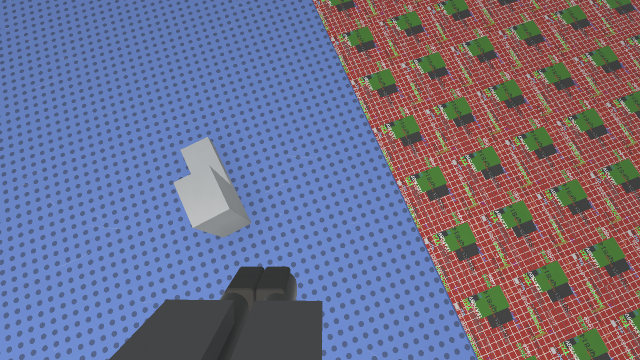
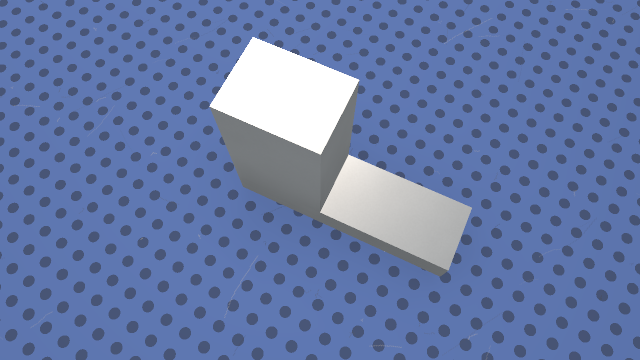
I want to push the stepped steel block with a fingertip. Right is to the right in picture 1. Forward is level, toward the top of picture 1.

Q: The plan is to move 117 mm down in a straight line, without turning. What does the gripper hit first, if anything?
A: Nothing
